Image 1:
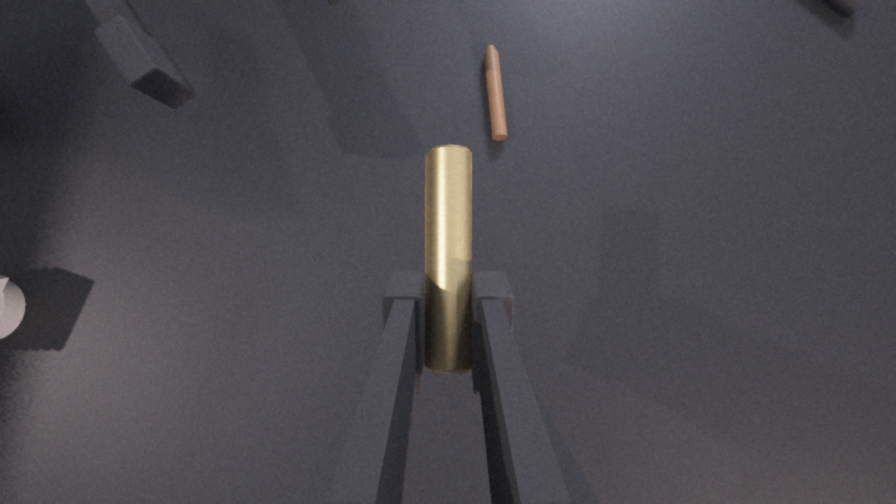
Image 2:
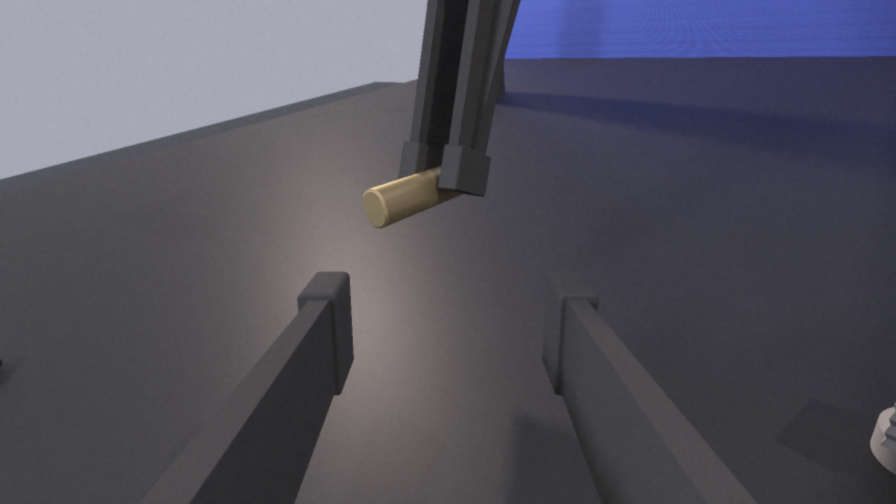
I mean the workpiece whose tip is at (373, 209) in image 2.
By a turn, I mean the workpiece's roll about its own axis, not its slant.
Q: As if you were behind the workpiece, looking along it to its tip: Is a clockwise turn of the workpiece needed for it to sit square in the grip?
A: no
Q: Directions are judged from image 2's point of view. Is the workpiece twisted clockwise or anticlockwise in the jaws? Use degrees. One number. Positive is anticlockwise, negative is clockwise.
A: +17
